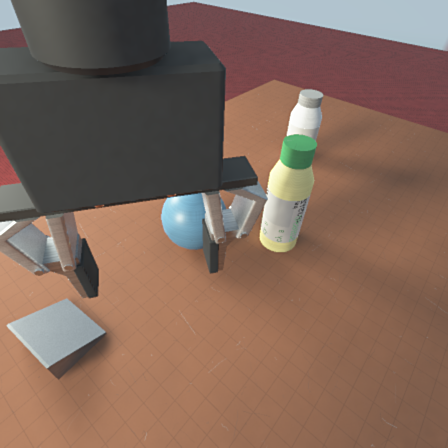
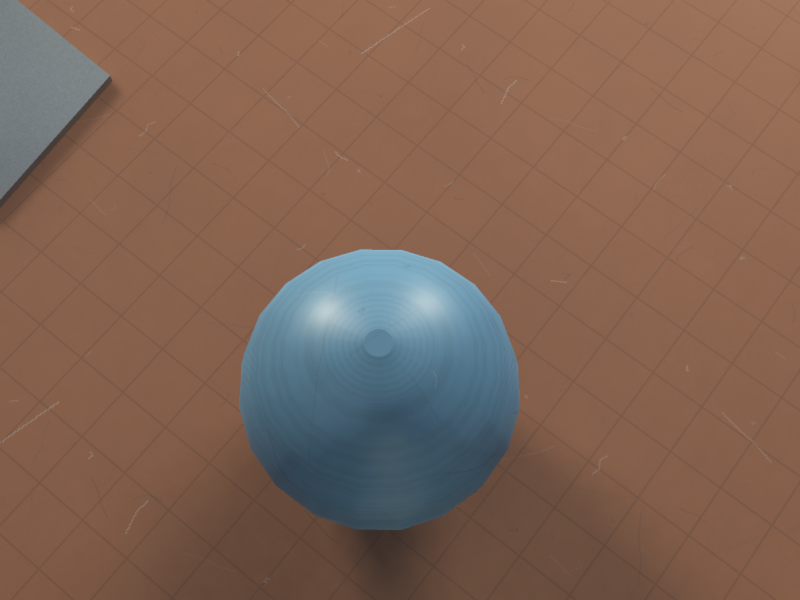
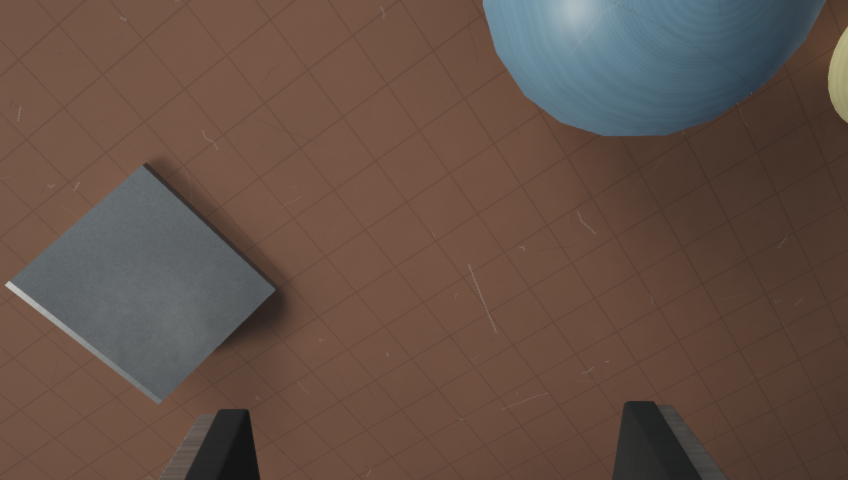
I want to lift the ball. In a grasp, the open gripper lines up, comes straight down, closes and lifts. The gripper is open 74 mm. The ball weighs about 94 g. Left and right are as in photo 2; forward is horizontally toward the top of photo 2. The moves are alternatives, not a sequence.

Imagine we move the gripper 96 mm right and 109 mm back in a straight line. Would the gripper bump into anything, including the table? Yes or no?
Yes

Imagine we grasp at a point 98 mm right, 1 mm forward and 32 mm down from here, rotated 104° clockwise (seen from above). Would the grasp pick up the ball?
Yes.

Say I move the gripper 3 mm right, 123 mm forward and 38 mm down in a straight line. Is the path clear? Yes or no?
Yes

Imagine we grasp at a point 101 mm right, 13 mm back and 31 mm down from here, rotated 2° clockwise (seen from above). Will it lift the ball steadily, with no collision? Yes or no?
Yes

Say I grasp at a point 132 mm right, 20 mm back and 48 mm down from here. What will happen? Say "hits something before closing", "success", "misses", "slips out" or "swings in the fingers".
hits something before closing

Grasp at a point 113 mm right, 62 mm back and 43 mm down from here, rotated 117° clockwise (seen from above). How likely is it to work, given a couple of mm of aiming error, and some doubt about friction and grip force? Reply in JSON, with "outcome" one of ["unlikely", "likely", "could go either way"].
{"outcome": "unlikely"}
